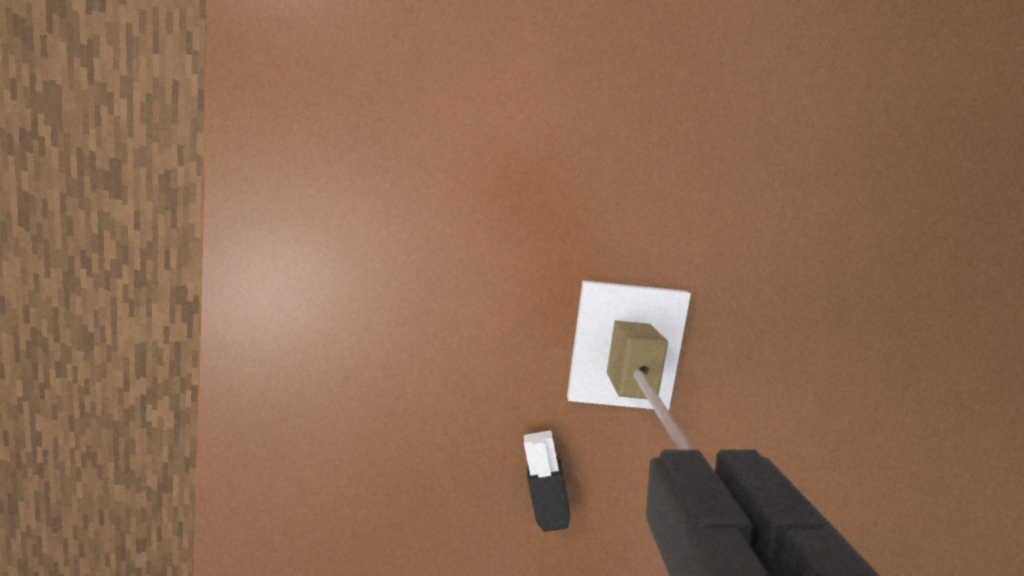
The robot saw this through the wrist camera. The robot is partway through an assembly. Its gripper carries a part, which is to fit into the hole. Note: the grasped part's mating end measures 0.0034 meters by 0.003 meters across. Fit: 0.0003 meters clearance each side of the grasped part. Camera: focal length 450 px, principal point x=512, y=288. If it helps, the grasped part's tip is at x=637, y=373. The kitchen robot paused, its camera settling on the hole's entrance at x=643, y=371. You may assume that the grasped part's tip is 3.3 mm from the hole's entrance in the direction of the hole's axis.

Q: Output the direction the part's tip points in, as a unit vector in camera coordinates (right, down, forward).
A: [-0.07, -0.34, 0.94]
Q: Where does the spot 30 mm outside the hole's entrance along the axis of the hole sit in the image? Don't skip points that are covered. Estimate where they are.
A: x=673, y=412
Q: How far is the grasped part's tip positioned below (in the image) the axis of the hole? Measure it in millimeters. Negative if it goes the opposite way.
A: -0.4
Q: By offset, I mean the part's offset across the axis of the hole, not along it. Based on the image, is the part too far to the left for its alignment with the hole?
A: Yes
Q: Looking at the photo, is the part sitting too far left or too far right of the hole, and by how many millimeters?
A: Too far left, 3.0 mm
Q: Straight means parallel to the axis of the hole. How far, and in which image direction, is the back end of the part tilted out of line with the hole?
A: 4.4° to the right
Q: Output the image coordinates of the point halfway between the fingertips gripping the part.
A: x=705, y=486
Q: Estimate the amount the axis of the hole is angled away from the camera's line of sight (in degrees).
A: 27.1
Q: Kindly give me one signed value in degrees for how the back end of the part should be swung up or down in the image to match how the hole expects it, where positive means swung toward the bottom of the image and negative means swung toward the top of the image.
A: -8.2°
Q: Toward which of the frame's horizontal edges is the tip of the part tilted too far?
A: Toward the top edge
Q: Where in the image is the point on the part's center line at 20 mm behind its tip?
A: x=660, y=408
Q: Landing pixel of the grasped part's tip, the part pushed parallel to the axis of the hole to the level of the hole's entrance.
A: x=635, y=369
